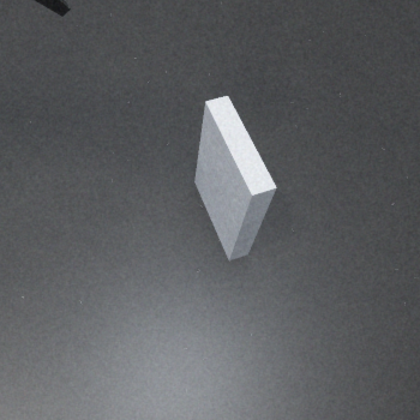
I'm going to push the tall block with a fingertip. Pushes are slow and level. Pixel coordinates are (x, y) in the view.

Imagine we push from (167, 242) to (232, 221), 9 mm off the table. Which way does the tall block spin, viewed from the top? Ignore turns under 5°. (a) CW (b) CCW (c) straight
b
